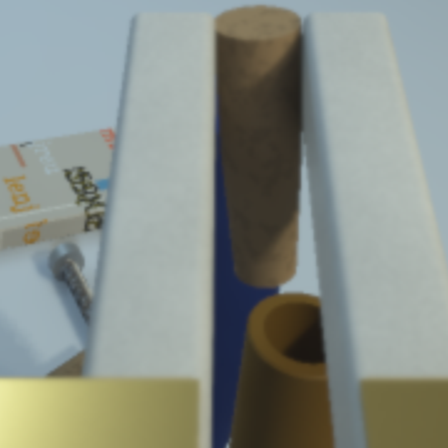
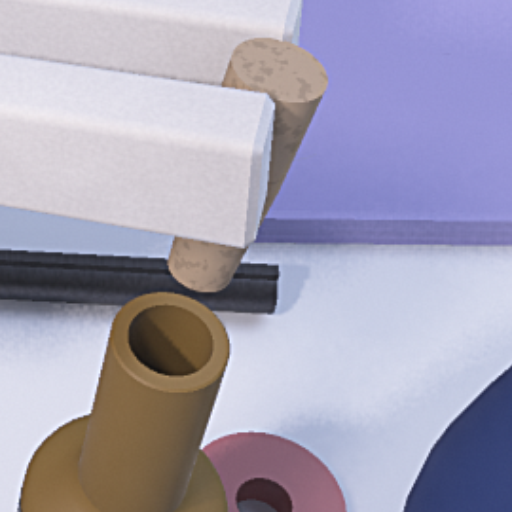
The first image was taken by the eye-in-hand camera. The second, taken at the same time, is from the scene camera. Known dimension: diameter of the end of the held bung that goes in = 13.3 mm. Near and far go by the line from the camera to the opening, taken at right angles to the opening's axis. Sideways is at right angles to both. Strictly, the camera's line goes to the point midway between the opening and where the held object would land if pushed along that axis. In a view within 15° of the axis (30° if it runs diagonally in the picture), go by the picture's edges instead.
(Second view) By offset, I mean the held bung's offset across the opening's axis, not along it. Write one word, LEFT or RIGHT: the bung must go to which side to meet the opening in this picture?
LEFT
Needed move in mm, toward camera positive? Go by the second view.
8 mm
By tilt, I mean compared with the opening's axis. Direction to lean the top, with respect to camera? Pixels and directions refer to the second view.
Toward the camera.
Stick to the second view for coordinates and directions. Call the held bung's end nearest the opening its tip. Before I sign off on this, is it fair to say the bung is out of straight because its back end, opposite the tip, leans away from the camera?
Yes
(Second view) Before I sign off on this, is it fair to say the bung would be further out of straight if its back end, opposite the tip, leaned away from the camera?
Yes
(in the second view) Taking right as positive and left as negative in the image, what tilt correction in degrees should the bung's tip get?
4.2°
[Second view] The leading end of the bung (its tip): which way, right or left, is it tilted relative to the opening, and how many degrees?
Left, 4.2°
